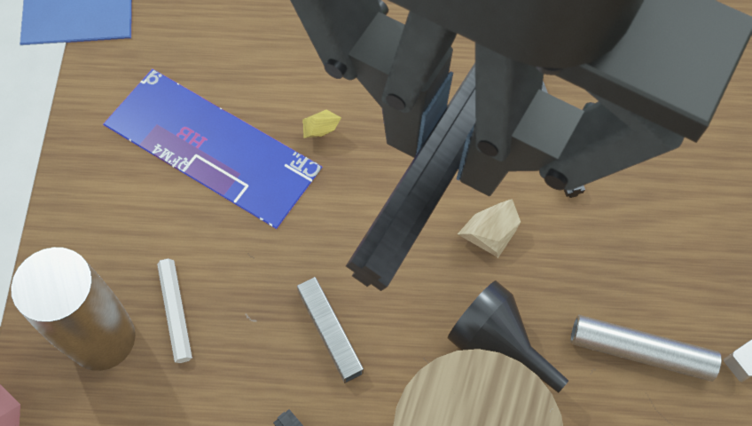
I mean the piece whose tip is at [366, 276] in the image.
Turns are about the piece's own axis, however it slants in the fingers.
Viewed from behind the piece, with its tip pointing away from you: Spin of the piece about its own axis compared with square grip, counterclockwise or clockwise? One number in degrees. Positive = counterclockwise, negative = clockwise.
19
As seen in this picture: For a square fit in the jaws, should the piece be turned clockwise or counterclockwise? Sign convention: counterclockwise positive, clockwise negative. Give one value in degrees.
19
